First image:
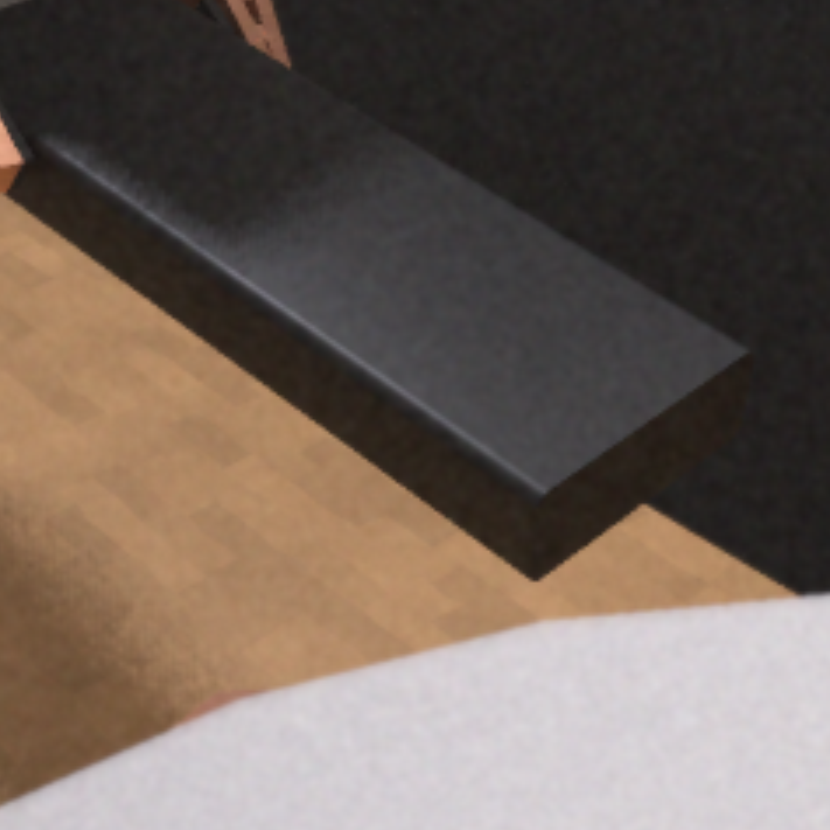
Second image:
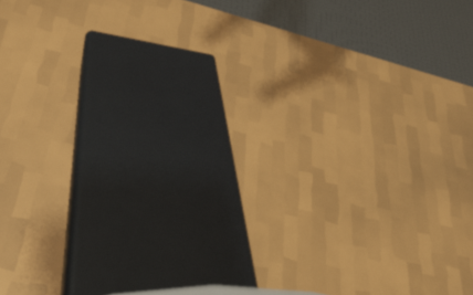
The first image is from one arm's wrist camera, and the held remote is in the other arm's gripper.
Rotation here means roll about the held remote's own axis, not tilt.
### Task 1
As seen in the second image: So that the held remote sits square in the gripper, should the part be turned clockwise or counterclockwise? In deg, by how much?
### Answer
Counterclockwise, 12°
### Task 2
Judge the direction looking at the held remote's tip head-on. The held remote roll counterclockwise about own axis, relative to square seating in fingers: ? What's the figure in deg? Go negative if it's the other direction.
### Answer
+12
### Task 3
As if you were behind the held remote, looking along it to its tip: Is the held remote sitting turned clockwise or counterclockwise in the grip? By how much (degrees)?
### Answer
Clockwise, 12°
